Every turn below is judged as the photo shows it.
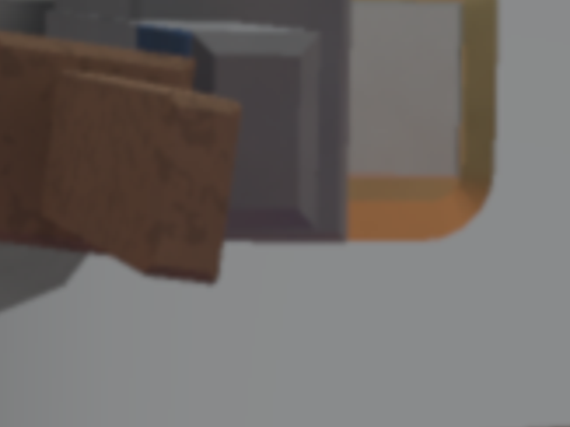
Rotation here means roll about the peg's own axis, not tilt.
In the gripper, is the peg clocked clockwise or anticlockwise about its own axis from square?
Clockwise
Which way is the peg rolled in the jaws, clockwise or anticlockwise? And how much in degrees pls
7.0° clockwise
